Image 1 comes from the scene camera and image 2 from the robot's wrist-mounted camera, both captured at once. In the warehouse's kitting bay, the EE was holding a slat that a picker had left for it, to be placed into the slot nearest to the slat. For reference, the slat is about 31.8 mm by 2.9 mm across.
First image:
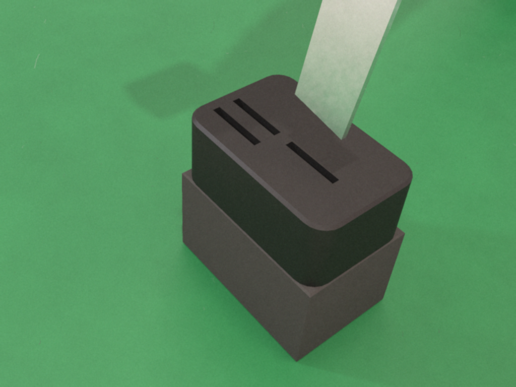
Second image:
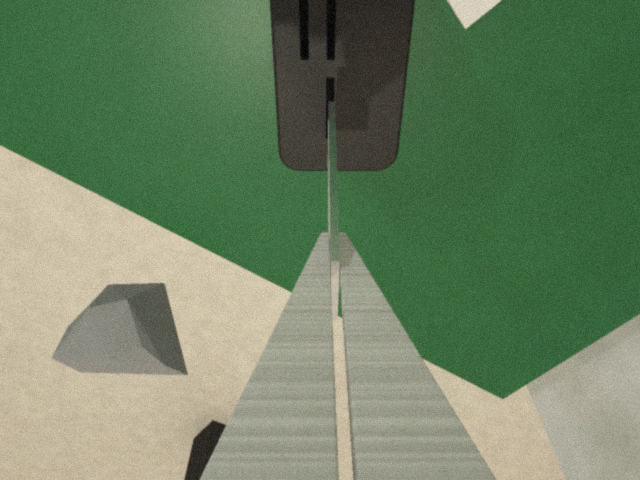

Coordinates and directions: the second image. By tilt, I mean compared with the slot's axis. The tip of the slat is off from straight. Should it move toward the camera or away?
away

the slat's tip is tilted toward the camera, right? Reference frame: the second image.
yes

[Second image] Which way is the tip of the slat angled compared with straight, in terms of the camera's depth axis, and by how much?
Toward the camera, 9.2°
